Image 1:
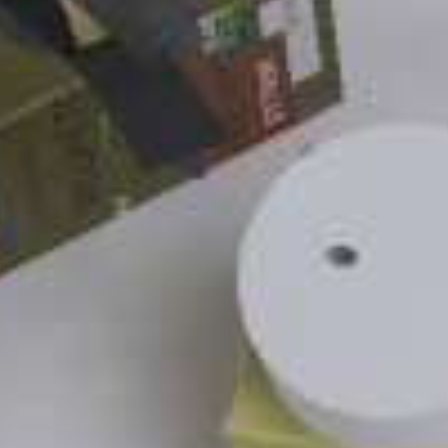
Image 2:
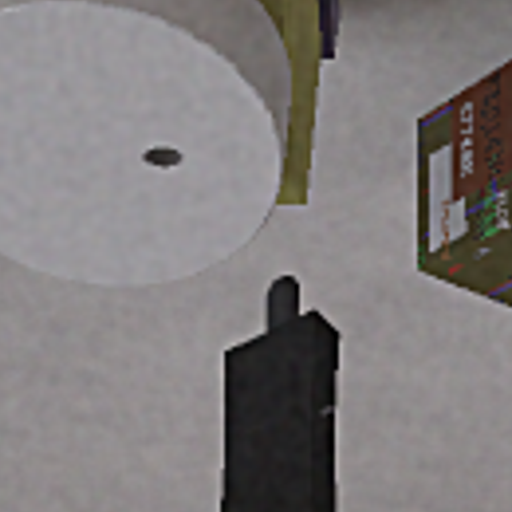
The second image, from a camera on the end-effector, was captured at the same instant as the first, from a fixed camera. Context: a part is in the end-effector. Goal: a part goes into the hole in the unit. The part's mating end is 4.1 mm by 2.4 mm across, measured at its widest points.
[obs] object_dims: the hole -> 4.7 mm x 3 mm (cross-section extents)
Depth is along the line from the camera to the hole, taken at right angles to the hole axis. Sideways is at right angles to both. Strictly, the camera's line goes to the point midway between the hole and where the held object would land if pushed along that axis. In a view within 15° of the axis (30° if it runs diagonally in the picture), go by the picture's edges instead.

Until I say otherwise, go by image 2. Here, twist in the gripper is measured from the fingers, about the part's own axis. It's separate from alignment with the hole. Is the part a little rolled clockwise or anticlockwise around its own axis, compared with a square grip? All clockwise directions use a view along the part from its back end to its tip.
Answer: Anticlockwise
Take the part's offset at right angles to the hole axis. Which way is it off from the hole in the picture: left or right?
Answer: Right
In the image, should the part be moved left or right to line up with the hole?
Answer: Left
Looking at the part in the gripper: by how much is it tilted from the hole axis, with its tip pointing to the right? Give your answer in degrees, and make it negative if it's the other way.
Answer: -3
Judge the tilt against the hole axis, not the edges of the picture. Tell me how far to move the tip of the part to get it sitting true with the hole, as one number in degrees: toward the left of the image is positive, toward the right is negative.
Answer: -3°
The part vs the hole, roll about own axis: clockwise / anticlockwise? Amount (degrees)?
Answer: Hard to tell from this view: somewhere between 1° anticlockwise and 38° anticlockwise. A closer look or another angle would help.
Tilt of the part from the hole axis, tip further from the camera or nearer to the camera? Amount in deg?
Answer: 1° further
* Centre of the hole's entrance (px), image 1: [340, 255]
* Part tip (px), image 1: [198, 172]
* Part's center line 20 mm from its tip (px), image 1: [157, 107]
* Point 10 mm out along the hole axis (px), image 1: [327, 227]
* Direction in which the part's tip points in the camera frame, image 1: [0.20, 0.37, 0.91]
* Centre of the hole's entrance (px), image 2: [163, 158]
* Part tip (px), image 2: [283, 282]
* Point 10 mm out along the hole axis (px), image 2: [151, 213]
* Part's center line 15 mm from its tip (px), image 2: [280, 385]
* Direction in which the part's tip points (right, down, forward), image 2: [-0.06, -0.68, 0.73]
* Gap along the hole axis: 21 mm
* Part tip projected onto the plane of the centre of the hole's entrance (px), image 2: [296, 159]
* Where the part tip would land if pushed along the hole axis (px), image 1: [231, 235]
